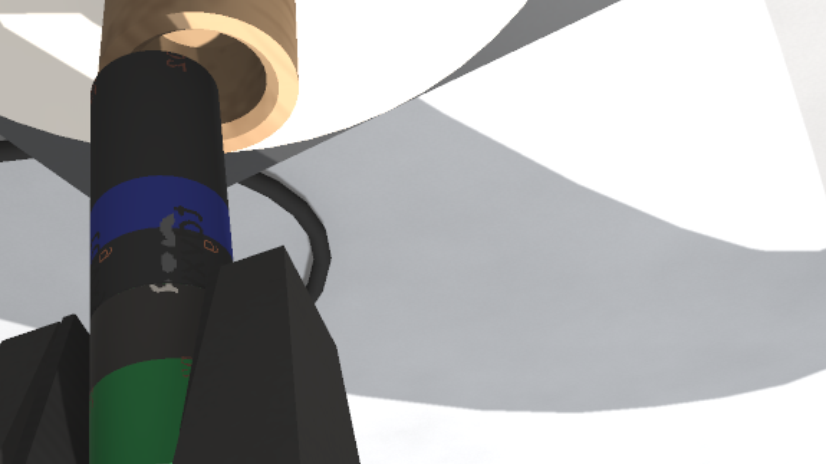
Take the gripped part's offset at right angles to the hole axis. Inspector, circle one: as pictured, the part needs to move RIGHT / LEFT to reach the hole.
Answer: Right
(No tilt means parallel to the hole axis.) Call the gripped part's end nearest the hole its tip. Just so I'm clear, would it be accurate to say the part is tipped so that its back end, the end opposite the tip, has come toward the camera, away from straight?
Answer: Yes
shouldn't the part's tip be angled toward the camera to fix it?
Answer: yes
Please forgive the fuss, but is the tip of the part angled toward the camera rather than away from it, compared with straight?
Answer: No
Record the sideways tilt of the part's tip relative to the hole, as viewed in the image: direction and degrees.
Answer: Left, 4°
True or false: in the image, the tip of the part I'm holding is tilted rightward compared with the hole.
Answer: False
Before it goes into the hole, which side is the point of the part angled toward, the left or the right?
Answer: It's angled toward the left.
